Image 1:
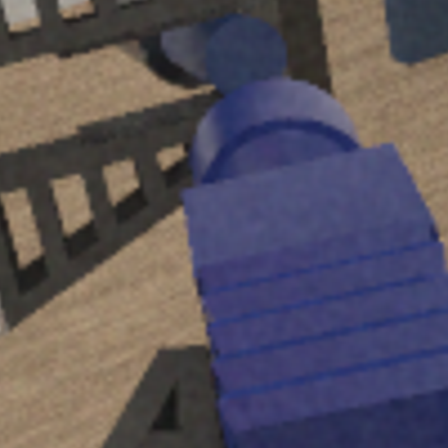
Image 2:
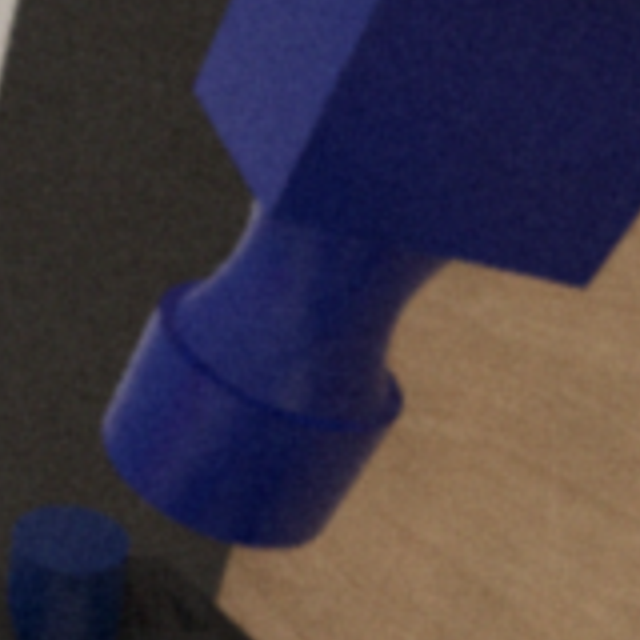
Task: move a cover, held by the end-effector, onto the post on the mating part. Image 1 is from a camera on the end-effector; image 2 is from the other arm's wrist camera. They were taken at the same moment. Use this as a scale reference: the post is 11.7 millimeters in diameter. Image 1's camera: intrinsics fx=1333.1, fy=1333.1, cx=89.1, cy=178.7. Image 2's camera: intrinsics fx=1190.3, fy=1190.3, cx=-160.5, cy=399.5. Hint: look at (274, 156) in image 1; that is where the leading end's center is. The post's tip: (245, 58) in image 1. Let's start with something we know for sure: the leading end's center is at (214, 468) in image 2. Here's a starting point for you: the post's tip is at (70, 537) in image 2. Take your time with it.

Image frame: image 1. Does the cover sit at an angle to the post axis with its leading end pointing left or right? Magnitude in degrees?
right, 4°

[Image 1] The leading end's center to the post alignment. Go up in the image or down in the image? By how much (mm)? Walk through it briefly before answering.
Leading end at (274, 156), post at (245, 58)
Gap along the axis ≈ 8.8 mm
Pushed straight on, it lands at (261, 147)
Its miss has a component of 88.9 px down in the image
Scale that way ≈ 7.03 px/mm
Offset = 88.9 / 7.03 = 12.6 mm
Final answer: up, 12.6 mm

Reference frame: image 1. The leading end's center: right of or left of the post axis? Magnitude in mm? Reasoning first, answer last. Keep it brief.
Leading end at (274, 156), post at (245, 58)
Gap along the axis ≈ 8.8 mm
Pushed straight on, it lands at (261, 147)
Its miss has a component of 17.6 px right
Scale that way ≈ 6.99 px/mm
Offset = 17.6 / 6.99 = 2.5 mm
Final answer: right, 2.5 mm

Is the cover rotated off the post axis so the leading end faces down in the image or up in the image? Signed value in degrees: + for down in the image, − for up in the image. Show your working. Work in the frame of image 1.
Leading end at (274, 156)
50 mm back along its center line: (334, 352)
If it were straight, that would be at (376, 232)
The difference has a component of 124.1 px down in the image
At about 9.68 px/mm, that's 124.1 / 9.68 = 12.8 mm
Its tail end leans asin(12.8 / 50) = 15° that way, so its leading end points up in the image
Final answer: -15

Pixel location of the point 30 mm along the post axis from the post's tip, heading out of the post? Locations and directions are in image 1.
(291, 78)

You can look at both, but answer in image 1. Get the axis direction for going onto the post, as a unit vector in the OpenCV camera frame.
[-0.07, -0.17, 0.98]

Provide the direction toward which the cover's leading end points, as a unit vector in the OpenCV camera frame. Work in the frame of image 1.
[0.00, -0.41, 0.91]

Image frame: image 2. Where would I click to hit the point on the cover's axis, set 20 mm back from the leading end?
(310, 295)

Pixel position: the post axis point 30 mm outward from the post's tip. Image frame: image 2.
(102, 259)

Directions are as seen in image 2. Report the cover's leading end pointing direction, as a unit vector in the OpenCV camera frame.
[-0.23, 0.78, 0.58]

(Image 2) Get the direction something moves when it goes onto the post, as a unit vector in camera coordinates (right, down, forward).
[0.00, 0.87, 0.49]

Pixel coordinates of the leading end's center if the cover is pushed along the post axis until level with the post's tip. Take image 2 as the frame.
(200, 542)
